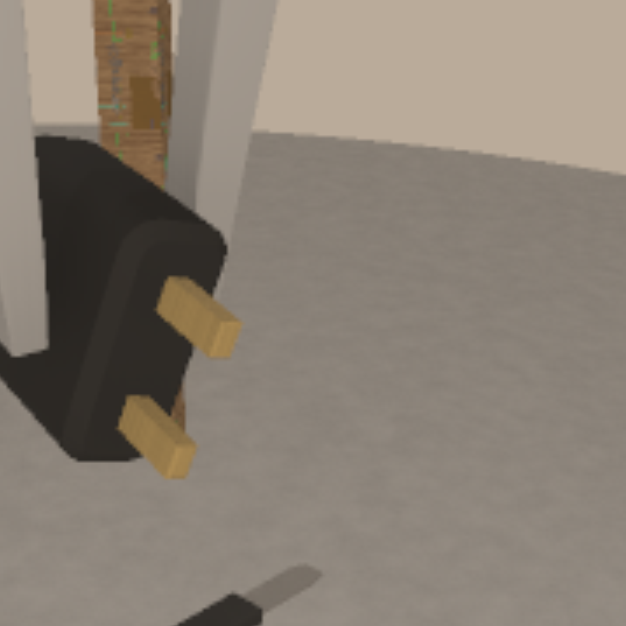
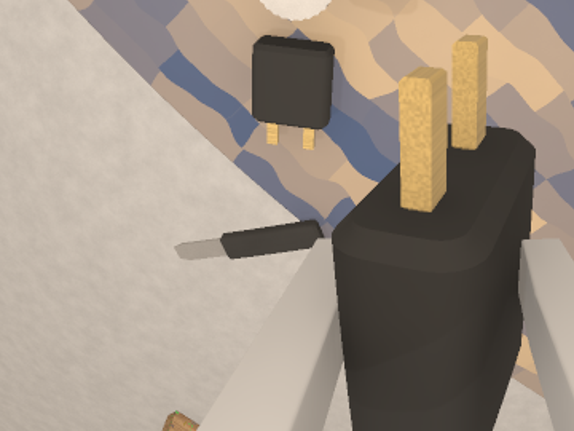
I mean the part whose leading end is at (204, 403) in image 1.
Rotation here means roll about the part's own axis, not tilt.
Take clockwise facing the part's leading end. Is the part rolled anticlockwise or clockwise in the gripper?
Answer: Clockwise
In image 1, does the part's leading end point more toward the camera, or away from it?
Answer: Toward
